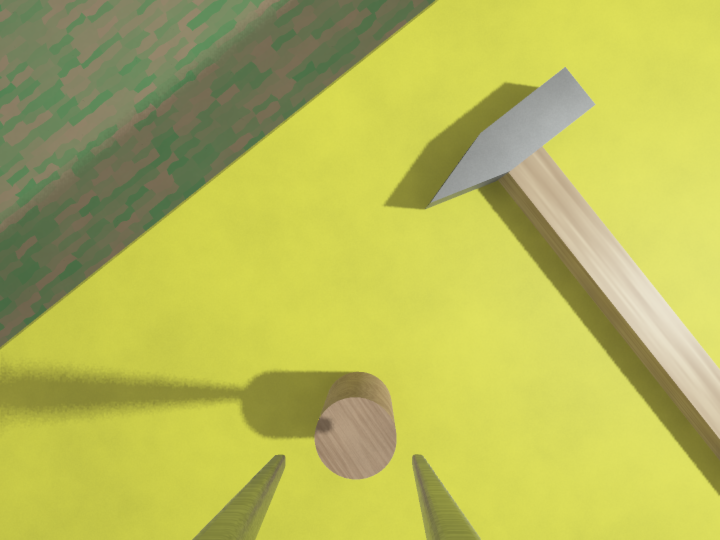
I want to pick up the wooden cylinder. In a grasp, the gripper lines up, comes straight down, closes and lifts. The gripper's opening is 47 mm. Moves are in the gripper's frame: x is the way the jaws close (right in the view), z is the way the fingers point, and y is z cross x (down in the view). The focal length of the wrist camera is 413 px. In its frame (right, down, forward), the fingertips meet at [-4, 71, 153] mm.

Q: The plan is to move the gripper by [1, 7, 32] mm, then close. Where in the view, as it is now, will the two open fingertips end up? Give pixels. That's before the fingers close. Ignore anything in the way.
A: [303, 443] and [408, 443]

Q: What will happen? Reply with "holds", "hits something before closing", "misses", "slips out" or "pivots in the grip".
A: misses

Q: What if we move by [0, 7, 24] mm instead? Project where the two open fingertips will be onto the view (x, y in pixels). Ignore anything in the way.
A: [297, 453] and [407, 452]

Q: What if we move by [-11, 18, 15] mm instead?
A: [266, 488] and [381, 488]

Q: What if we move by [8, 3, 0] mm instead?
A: [307, 469] and [434, 469]

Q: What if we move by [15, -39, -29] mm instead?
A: [312, 377] and [469, 376]

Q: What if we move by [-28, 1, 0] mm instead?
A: [211, 465] and [336, 465]

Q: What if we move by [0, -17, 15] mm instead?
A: [292, 403] and [407, 402]

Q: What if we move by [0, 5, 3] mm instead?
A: [287, 471] and [411, 471]
